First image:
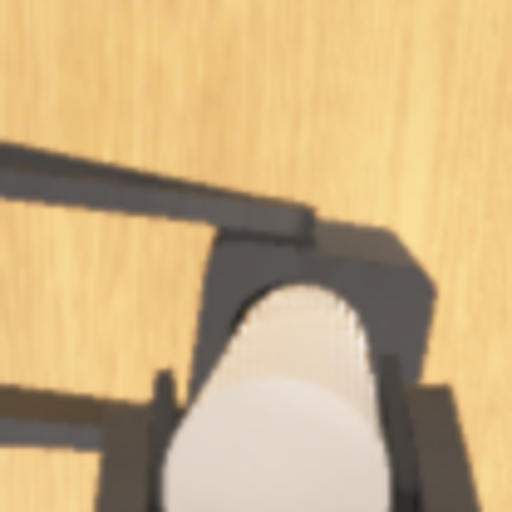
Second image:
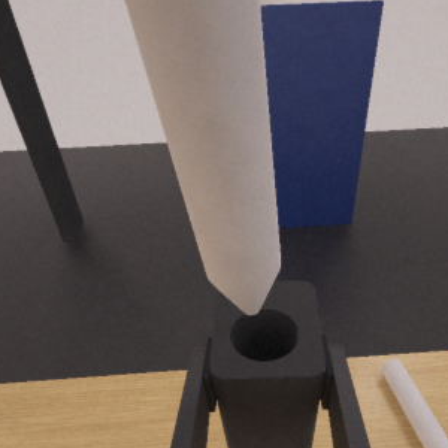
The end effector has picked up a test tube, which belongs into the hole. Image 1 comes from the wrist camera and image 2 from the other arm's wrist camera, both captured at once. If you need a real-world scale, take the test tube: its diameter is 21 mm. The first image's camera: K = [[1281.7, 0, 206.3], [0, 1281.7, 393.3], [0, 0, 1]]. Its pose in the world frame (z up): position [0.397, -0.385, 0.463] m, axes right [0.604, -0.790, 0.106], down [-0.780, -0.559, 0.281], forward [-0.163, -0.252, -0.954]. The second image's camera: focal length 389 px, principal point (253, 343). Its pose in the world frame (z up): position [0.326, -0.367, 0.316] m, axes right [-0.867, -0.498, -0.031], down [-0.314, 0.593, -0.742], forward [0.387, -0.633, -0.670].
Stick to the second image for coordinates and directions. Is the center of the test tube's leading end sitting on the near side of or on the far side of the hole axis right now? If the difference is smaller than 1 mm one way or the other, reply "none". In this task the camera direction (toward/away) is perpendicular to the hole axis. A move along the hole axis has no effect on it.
far side
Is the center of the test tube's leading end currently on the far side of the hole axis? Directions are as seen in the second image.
yes
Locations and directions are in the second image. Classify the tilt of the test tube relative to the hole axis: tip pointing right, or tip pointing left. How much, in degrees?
4.3 degrees right
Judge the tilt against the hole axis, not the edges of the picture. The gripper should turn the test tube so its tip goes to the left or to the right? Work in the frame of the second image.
So the tip goes to the left.
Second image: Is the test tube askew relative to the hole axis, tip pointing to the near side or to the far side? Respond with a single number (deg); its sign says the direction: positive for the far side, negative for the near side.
3.6
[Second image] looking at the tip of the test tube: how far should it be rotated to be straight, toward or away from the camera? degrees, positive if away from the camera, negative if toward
-3.6°
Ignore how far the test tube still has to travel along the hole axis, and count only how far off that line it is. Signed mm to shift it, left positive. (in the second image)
-3.7 mm
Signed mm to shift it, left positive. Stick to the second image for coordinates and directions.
-3.7 mm
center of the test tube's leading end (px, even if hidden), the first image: (303, 335)
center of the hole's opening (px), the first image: (288, 342)
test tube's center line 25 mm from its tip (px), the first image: (300, 355)
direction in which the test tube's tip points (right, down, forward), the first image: [0.10, -0.17, 0.98]
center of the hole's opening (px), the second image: (264, 333)
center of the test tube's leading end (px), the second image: (251, 309)
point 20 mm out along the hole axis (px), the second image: (262, 289)
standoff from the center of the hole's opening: 9.9 mm
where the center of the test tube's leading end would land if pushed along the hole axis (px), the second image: (253, 329)
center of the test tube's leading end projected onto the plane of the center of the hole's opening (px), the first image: (301, 324)
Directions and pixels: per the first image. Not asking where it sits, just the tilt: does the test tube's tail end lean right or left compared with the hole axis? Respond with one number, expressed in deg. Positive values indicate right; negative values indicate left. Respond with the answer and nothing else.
-3.1
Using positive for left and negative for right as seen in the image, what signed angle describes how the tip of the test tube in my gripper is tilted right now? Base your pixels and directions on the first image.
-3.1°
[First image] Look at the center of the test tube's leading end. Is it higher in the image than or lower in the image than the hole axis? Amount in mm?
3.5 mm higher
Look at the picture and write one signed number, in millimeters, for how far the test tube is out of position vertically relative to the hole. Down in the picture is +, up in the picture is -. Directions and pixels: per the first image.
-3.5 mm
